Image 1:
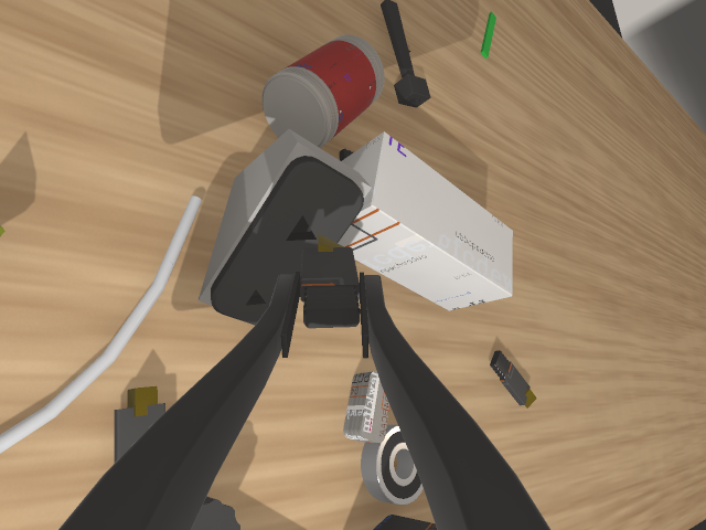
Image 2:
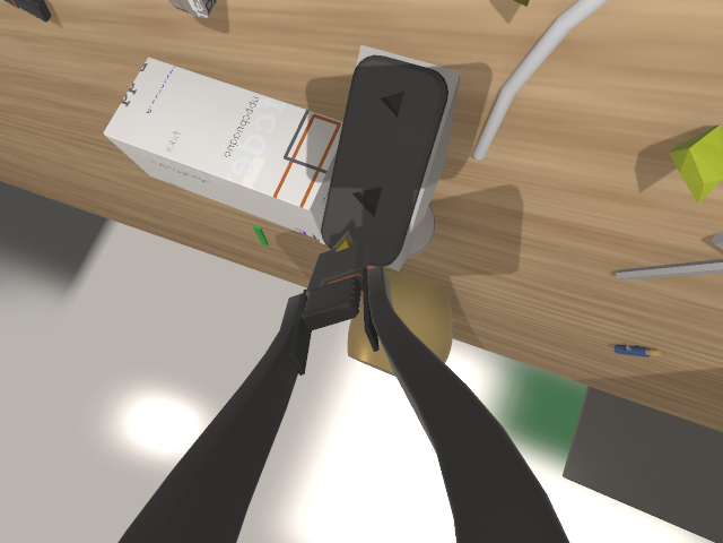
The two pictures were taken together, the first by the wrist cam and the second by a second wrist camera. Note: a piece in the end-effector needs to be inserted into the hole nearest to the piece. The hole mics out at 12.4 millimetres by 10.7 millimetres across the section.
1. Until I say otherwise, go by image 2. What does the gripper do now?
Tilt the piece's back end 15° left and 3° up in the image, pivoting on its tip. Turn it 34° clockwise, as seen from its back end. Shift the piece 9 mm up in the image. Then slide it straight in.
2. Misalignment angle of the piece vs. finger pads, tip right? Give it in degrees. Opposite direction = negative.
4
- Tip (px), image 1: (327, 246)
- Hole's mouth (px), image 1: (301, 231)
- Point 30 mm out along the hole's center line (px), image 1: (320, 274)
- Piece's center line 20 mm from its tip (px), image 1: (328, 274)
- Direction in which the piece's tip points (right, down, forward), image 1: [-0.08, -0.43, 0.90]
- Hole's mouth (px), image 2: (369, 199)
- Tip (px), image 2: (345, 245)
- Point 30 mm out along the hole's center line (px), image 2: (341, 221)
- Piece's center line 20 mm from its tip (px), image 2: (339, 272)
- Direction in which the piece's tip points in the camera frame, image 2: [0.05, -0.43, 0.90]
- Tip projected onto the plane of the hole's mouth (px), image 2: (370, 222)
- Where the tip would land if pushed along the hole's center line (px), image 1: (308, 211)
